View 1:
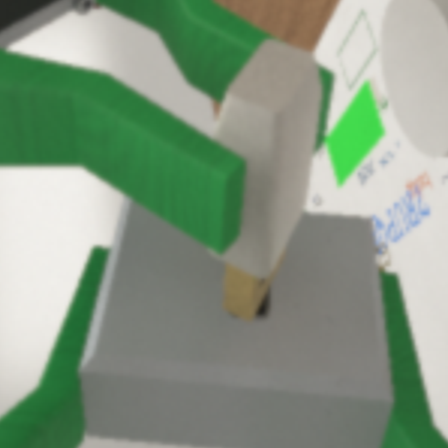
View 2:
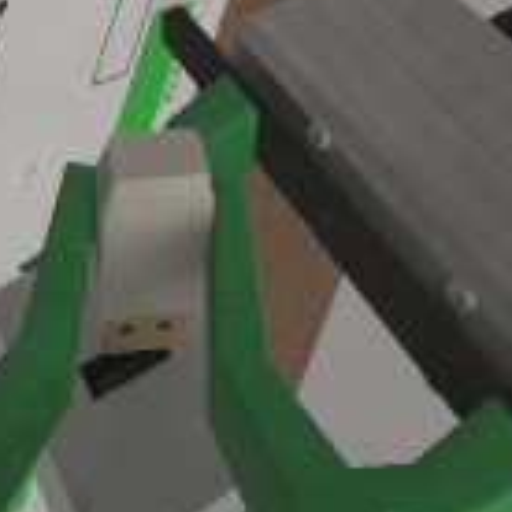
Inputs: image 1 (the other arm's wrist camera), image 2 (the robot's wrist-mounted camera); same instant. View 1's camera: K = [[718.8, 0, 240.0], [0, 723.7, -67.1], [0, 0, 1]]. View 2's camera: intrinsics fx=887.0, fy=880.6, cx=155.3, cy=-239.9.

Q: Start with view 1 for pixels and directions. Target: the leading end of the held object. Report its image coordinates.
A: [254, 281]

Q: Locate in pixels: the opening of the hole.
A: [250, 275]

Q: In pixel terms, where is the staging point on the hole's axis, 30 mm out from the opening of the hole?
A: [263, 130]

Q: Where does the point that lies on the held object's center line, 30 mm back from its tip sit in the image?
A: [268, 131]

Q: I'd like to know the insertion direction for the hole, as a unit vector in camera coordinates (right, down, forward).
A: [-0.05, 0.87, 0.50]

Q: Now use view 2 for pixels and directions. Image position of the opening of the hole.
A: [123, 361]

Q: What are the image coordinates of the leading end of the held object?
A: [141, 335]

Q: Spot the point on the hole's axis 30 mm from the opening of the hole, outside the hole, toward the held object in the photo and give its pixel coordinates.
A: [133, 230]

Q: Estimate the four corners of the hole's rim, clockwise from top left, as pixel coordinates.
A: [78, 367], [152, 325], [169, 355], [93, 400]

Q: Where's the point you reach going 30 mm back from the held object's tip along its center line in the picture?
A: [152, 202]

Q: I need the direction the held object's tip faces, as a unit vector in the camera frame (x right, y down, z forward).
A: [-0.06, 0.89, 0.46]

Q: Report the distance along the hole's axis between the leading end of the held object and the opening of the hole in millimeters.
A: 3 mm

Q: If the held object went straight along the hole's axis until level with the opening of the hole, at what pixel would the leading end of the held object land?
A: [140, 347]

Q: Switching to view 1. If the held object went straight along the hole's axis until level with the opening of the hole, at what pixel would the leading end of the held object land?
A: [253, 294]

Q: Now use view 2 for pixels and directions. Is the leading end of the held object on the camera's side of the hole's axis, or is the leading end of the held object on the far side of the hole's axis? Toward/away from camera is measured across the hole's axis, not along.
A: Far side

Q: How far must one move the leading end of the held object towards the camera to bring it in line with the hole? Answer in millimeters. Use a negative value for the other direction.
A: +2

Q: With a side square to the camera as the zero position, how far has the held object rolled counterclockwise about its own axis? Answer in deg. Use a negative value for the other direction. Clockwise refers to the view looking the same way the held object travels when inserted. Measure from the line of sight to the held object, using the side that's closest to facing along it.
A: +12

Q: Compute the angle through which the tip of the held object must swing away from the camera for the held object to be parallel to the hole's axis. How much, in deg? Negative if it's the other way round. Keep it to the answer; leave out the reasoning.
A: 0

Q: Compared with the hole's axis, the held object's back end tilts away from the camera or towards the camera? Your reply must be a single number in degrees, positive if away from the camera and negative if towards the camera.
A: 0

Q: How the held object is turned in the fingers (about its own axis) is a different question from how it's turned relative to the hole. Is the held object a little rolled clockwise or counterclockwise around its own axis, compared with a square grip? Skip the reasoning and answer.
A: Counterclockwise

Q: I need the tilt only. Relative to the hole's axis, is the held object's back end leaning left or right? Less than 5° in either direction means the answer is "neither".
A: neither

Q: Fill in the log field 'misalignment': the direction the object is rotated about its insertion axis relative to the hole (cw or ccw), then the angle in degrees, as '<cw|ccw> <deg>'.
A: cw 23

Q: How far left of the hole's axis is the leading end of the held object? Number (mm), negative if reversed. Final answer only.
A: -2

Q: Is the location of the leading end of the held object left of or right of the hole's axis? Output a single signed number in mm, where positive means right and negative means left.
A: +2
